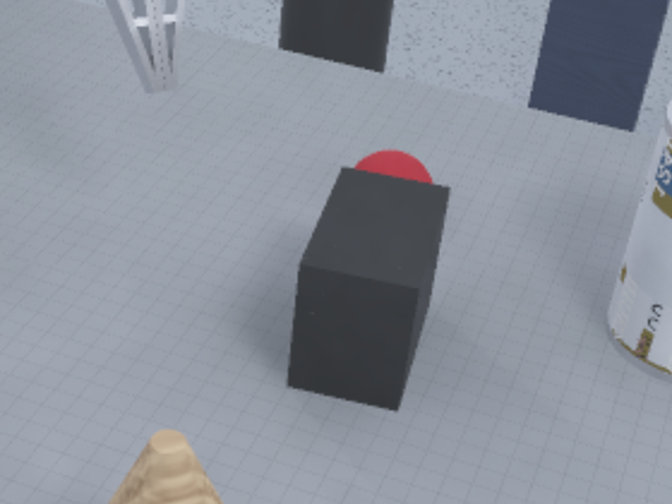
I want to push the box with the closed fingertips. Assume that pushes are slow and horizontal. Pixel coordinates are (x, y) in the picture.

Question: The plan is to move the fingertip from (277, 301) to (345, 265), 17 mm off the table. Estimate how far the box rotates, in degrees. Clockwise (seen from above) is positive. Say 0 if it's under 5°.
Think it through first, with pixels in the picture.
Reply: In the picture, it goes mostly right.
The center of mass is at (369, 285). Projected to the push's height, it's at (365, 312).
The push's line passes above the center of mass.
Pushing right, above the center of mass, turns it clockwise.
Answer: 16
